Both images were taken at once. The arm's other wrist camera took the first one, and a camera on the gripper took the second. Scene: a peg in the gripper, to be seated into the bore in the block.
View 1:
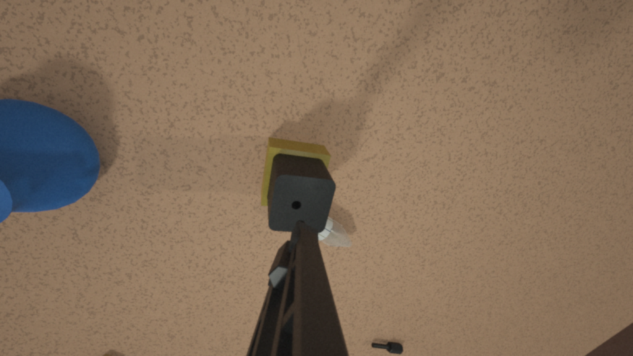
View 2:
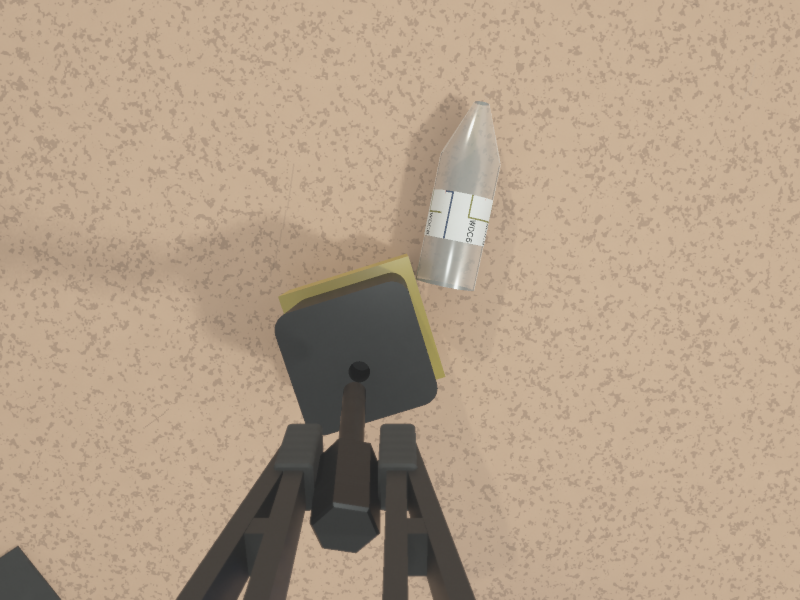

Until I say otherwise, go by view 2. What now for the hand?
Swing the peg's rear end 17.9° up in the image, pivoting on its leading end. Then push it straight in.
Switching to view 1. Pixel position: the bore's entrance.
[296, 205]
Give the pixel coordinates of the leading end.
[300, 224]
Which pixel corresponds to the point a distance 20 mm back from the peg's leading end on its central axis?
[294, 246]
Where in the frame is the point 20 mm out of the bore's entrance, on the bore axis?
[300, 225]
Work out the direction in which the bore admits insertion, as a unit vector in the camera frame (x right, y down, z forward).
[-0.19, -0.44, 0.88]
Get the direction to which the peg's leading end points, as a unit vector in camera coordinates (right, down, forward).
[0.09, -0.32, 0.94]
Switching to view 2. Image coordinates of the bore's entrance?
[359, 371]
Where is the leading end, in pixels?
[354, 391]
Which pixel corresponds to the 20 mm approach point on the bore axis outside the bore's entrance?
[354, 392]
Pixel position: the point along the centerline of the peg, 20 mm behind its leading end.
[350, 446]
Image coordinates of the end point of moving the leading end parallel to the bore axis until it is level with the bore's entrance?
[359, 371]
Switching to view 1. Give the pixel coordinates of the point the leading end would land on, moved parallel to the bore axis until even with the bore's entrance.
[296, 205]
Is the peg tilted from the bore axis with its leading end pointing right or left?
right
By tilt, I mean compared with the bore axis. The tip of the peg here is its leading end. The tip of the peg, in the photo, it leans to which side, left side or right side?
right
